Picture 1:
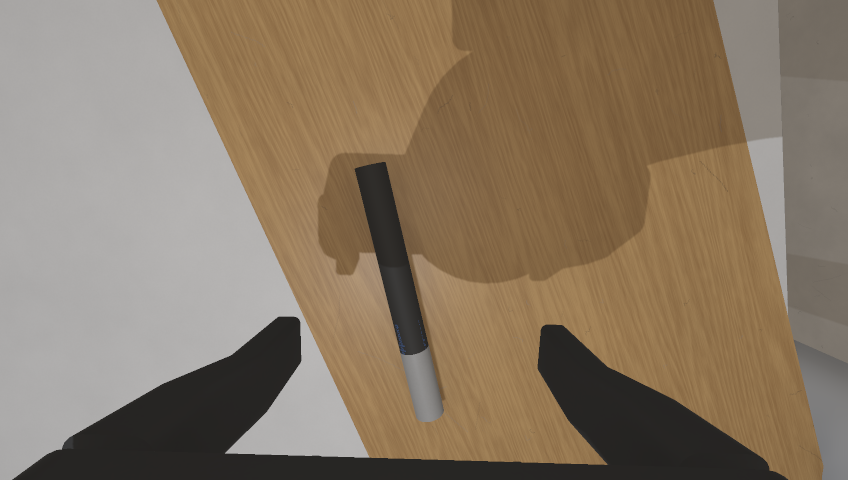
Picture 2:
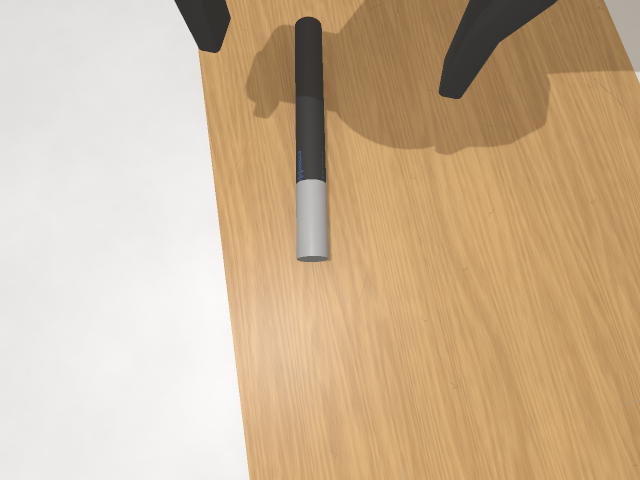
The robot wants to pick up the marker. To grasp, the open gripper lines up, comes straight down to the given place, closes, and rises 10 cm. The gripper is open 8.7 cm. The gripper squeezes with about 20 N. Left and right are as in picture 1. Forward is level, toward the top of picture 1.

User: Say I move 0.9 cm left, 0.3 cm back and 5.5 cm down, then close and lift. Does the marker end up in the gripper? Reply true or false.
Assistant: false

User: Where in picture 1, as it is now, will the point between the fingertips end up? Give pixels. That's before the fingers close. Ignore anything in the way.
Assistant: (403, 301)

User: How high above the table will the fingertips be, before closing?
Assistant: 1.5 cm

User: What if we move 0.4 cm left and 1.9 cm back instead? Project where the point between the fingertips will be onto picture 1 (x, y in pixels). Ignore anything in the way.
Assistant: (409, 393)

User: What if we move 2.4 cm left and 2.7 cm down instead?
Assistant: (365, 317)

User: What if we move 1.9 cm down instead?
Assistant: (420, 324)

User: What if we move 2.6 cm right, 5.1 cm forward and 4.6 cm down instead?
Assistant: (477, 197)

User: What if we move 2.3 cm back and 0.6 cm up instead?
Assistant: (419, 413)
